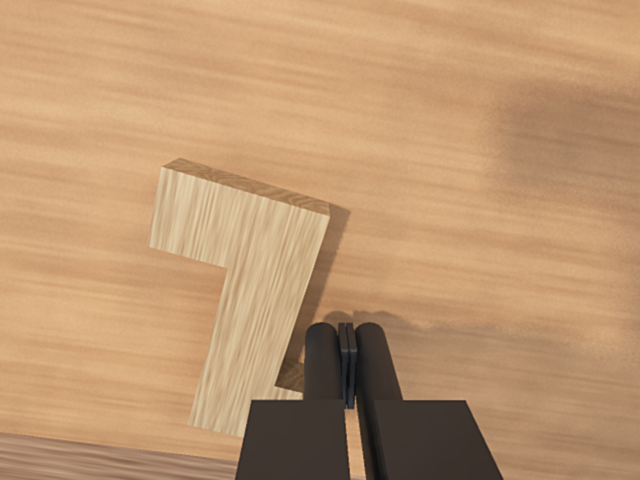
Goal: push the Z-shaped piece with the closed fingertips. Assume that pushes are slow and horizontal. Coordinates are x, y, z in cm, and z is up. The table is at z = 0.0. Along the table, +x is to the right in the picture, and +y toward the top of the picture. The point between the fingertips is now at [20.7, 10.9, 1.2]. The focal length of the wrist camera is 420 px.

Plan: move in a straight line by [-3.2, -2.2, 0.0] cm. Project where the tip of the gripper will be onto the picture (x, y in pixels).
[252, 404]

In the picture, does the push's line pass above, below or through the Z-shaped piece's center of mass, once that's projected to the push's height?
Below it

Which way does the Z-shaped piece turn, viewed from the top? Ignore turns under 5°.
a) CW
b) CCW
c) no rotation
a

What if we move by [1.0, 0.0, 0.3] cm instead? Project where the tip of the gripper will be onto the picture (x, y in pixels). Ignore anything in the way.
[376, 356]

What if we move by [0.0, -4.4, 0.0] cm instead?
[342, 451]
